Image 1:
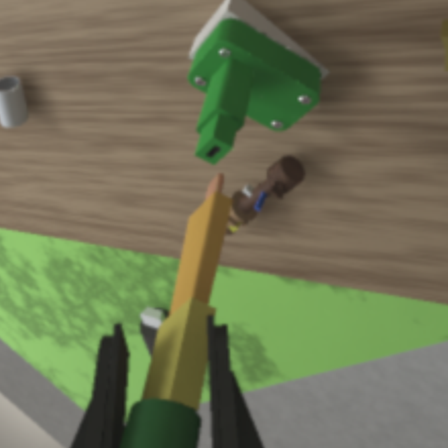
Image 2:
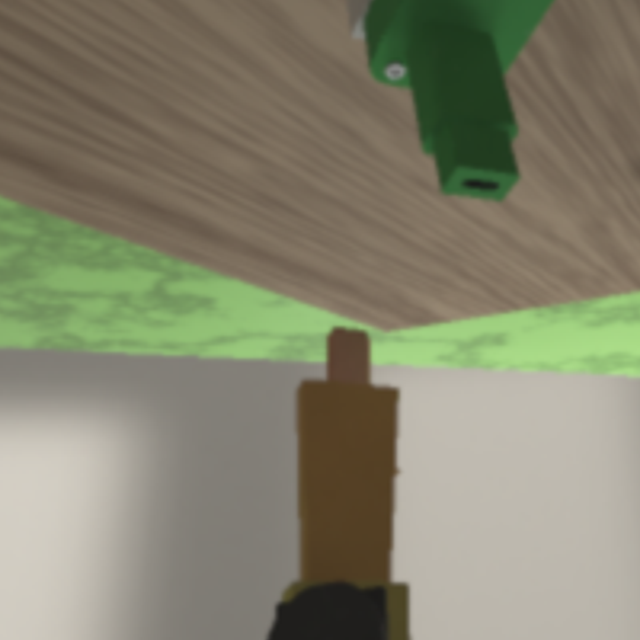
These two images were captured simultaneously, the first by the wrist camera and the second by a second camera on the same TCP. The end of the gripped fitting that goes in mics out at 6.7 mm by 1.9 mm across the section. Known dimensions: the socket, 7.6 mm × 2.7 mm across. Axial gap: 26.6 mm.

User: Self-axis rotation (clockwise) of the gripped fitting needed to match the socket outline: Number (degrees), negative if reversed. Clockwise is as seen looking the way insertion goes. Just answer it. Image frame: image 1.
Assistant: +2
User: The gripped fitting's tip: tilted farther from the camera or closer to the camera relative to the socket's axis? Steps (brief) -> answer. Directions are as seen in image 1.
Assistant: Tip at (217, 178)
50 mm back along its center line: (168, 402)
If it were straight, that would be at (162, 409)
The difference has a component of 7.4 px closer to the camera
At about 1.6 px/mm, that's 7.4 / 1.6 = 4.6 mm
Its rear end leans asin(4.6 / 50) = 5° that way, so its tip points farther from the camera
Answer: Farther
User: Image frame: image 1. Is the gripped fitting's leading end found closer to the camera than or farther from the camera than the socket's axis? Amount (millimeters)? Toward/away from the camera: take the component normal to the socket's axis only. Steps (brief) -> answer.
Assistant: Image 1: tip at (217, 178), socket at (213, 151)
Image 2: tip at (349, 330), socket at (480, 184)
Let g be the gap along the axis, d the offset away from image 1's camera, and s the offset to the right in image 1
s ≈ 2.9 mm
In image 1 it looks 6.3 mm out along the axis: 0.81 g + 0.59 d - 0.01 s = 6.3
In image 2 it looks -24.6 mm across the axis (right is positive): 0.98 d + 0.2 s = -24.6
Solving: g = 26.5 mm, d = -25.7 mm
Answer: Closer, 25.7 mm
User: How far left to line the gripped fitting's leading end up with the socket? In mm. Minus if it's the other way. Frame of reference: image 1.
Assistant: +2.9
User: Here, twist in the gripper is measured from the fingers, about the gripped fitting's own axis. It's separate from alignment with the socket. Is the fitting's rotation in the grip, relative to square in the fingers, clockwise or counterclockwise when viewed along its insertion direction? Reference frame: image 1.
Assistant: Clockwise
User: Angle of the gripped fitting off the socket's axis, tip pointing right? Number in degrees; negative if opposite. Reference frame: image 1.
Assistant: -1
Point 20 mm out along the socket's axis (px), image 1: (199, 205)
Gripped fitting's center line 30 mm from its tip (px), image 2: (346, 542)
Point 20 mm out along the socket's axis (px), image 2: (503, 281)
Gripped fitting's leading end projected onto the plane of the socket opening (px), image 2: (336, 190)
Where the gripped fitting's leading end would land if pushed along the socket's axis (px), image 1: (235, 103)
